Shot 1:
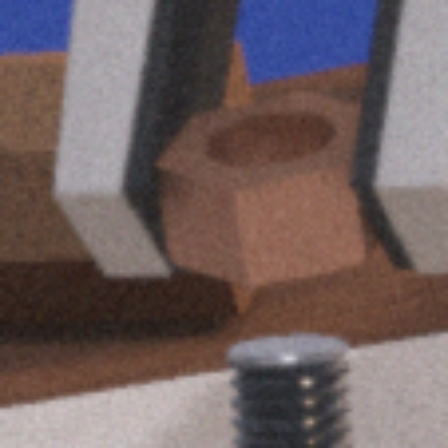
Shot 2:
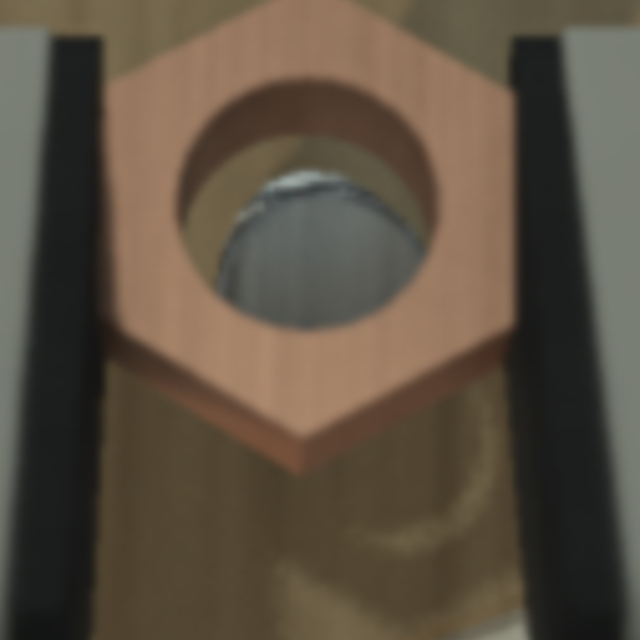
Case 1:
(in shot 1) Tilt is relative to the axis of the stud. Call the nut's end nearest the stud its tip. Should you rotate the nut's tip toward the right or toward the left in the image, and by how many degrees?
Toward the left, 5°
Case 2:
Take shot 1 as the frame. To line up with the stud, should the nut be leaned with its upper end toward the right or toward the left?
Its upper end should be leaned toward the right.
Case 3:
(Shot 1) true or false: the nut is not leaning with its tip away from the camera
false
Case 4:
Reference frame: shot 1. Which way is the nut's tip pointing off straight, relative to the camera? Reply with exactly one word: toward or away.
away
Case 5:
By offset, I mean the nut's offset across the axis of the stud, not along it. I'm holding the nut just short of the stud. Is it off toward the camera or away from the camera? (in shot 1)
It's off toward the camera.
